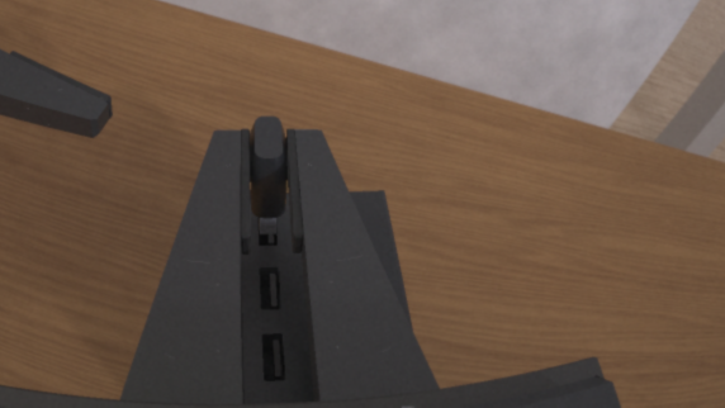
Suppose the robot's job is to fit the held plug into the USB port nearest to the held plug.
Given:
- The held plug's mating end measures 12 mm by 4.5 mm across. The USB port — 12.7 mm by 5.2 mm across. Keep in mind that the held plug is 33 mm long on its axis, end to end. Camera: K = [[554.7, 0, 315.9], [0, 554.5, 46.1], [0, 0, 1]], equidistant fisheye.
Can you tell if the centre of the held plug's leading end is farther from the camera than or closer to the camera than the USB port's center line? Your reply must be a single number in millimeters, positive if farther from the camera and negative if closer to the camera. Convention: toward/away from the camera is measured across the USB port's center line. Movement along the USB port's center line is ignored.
1.0
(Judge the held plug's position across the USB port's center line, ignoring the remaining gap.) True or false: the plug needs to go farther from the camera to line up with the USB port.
False
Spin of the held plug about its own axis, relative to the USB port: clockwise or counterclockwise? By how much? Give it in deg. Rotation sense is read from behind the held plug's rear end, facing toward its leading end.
0°
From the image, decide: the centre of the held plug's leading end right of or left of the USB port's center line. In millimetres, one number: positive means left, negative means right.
0.1
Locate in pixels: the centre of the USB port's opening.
(267, 226)
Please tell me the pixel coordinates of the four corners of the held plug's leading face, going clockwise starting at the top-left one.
(258, 198), (274, 198), (276, 234), (259, 234)
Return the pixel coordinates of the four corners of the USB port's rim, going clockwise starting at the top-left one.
(257, 208), (275, 208), (277, 245), (258, 246)
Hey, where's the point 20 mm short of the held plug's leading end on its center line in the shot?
(267, 170)
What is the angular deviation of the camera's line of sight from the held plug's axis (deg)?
34
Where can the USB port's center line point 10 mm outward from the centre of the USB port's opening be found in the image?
(267, 206)
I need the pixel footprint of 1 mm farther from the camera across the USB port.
3.0
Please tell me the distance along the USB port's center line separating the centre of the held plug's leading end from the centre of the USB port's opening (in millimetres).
4.0
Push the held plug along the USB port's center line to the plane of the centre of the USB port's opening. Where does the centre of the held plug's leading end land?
(267, 223)
